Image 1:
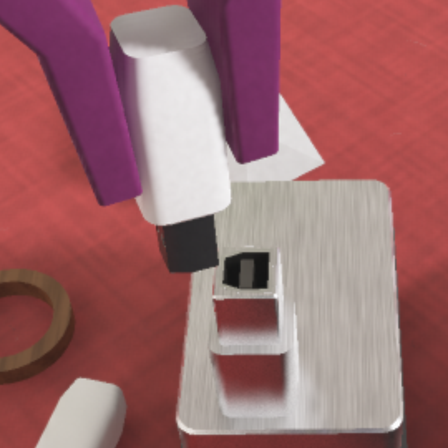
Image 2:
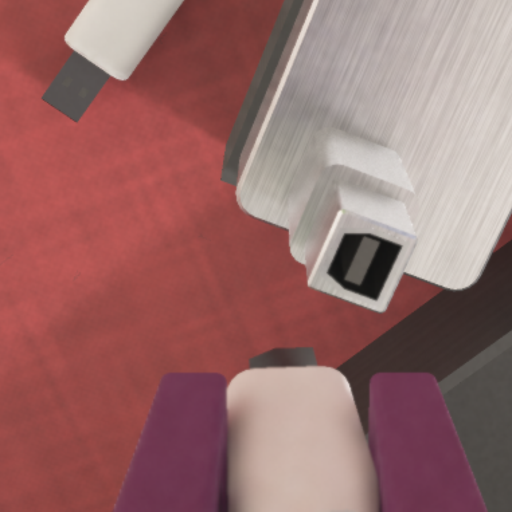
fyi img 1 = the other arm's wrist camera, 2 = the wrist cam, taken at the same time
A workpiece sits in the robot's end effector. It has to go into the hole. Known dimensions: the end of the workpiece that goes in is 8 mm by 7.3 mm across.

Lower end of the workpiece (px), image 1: (188, 256)
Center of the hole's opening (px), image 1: (246, 270)
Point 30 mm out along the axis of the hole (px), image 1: (230, 134)
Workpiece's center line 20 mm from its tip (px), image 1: (173, 146)
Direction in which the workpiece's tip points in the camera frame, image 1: [0.02, 0.72, 0.69]
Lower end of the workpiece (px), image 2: (281, 380)
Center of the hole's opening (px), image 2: (362, 263)
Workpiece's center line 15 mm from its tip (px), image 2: (290, 442)
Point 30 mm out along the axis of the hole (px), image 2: (389, 383)
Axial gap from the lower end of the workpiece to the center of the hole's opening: 15.8 mm
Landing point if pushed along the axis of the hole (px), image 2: (279, 318)
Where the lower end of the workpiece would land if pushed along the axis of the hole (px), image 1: (199, 322)

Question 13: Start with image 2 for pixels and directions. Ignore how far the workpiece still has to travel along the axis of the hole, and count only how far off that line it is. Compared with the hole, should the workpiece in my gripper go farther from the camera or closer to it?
It should go closer to the camera.

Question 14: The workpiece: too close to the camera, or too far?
Too far

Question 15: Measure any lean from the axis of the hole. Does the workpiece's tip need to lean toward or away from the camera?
It needs to lean toward the camera.

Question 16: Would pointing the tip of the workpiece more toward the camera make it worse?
No

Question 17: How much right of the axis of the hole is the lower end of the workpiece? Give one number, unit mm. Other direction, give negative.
-11.4

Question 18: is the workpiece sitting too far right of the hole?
no

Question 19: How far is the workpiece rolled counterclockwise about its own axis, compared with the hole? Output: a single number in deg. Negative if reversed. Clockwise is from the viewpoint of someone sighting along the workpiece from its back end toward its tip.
22

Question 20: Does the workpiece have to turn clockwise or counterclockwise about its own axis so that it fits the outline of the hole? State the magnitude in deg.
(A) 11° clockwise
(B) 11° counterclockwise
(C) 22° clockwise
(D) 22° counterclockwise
C

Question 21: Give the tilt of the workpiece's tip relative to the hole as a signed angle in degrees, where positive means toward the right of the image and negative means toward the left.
-4°

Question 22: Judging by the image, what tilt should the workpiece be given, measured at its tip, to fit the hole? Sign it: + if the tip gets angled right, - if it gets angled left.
4°
